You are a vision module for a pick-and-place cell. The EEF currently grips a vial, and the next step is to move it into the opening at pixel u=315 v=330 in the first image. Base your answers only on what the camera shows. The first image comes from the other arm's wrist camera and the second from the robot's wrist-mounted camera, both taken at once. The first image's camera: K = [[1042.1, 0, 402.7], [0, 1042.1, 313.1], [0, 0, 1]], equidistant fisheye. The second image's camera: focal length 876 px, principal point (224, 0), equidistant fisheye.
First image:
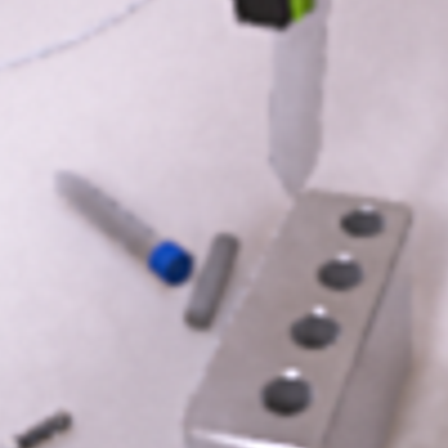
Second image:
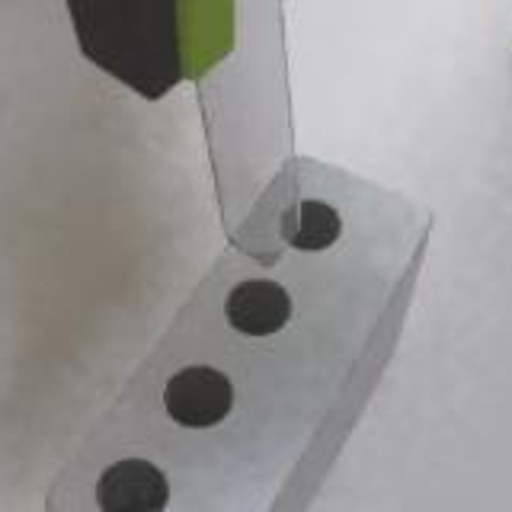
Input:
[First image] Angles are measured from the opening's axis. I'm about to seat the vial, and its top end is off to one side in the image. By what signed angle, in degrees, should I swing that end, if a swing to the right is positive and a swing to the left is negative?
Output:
-5°
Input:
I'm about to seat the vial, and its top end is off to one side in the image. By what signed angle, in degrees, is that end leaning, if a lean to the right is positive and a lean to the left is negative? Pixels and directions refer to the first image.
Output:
5°
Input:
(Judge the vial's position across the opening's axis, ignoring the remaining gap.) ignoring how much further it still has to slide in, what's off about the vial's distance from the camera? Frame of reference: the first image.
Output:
it's too far
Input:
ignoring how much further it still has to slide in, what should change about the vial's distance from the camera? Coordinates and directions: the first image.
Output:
make it closer
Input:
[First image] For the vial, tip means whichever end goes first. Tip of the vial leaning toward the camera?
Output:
No
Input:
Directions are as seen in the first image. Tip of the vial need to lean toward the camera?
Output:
Yes
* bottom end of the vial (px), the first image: (292, 192)
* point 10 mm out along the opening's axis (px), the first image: (313, 299)
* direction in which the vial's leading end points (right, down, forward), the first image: [-0.10, 0.69, 0.72]
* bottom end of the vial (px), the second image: (267, 260)
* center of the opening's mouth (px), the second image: (257, 306)
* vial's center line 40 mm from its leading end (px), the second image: (239, 57)
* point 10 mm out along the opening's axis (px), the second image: (257, 279)
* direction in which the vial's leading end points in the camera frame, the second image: [0.11, 0.78, 0.62]
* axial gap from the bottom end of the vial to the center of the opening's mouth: 0.033 m
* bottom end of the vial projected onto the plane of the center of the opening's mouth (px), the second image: (265, 355)
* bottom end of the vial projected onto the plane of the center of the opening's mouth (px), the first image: (301, 302)
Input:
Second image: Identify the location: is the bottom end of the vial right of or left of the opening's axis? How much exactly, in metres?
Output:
right, 0.001 m
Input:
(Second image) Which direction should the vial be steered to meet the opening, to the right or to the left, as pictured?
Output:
It should be steered to the left.
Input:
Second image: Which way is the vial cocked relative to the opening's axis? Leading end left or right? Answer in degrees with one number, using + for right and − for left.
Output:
5
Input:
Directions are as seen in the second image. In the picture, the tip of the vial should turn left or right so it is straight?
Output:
left
